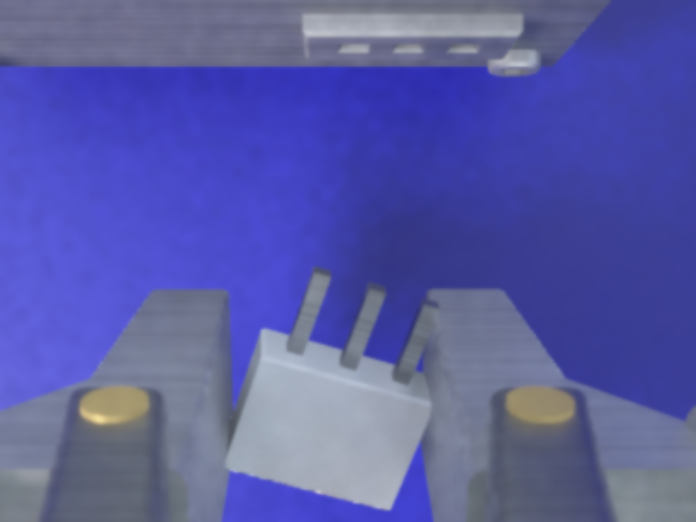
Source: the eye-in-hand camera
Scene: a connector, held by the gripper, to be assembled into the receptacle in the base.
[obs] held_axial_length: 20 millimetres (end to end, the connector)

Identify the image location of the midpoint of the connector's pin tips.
[377, 287]
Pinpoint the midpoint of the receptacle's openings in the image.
[408, 48]
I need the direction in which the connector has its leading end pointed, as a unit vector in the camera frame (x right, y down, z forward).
[0.32, -0.87, -0.38]
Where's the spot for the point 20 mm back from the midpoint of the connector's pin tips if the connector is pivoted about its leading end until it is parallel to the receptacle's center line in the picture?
[377, 515]
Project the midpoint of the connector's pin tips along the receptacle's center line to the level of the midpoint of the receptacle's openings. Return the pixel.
[377, 38]
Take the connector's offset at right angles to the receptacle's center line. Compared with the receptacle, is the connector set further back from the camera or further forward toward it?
Further forward
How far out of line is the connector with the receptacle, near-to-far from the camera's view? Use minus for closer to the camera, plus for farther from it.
-4 mm
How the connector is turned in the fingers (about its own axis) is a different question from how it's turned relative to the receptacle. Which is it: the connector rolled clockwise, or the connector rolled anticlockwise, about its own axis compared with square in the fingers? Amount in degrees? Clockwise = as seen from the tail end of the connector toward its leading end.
Clockwise, 2 degrees
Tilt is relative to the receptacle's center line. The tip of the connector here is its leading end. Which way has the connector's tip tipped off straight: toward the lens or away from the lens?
Toward the lens, by 23°.
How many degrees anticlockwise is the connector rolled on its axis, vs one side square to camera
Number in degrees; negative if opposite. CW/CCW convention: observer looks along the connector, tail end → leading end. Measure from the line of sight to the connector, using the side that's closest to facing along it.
-13
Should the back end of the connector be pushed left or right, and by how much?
Right, 20°
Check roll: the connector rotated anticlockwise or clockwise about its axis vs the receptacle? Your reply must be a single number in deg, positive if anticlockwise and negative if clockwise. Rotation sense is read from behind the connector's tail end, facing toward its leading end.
-7
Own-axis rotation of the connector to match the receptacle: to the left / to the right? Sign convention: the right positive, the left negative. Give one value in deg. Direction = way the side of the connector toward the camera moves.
-7
